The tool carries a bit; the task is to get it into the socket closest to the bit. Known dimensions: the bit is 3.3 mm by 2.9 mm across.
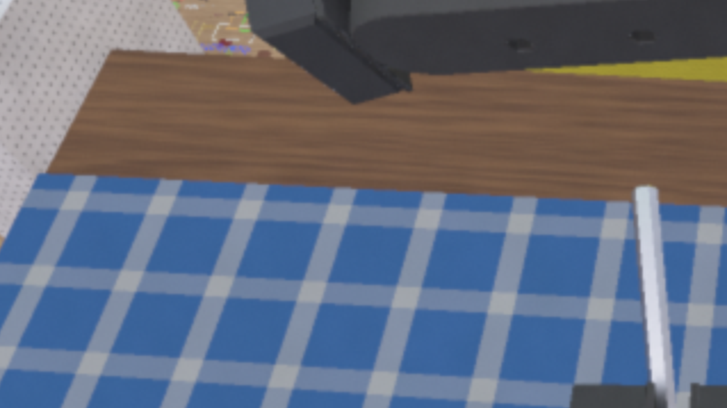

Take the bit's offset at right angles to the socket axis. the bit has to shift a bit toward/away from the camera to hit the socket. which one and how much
toward, 2.3 mm
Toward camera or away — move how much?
2.3 mm toward the camera.
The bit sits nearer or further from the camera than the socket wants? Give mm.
Further, 2.3 mm.
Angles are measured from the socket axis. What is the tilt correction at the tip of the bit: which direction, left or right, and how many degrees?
Right, 5°
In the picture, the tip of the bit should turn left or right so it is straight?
right
